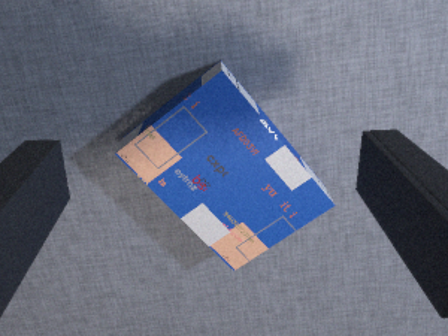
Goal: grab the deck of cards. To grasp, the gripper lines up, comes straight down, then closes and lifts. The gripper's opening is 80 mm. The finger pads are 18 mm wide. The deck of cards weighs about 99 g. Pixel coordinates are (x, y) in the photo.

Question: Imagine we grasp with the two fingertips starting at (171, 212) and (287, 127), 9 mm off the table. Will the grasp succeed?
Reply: Yes.
